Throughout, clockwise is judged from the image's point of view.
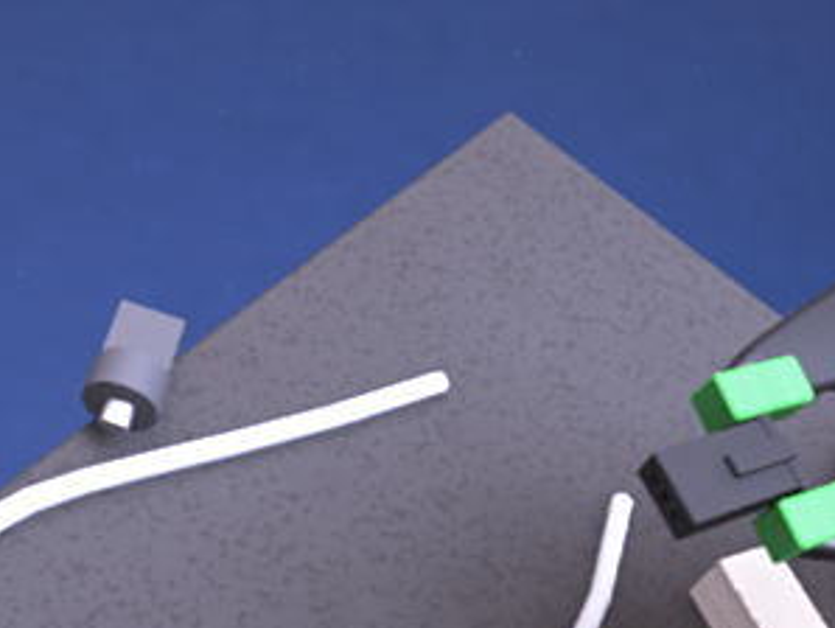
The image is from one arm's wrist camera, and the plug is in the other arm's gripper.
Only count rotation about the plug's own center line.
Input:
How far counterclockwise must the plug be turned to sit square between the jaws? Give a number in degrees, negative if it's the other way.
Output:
-4
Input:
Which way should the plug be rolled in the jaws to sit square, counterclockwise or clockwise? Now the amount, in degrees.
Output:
4 deg clockwise
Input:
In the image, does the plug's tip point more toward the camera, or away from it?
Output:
Toward
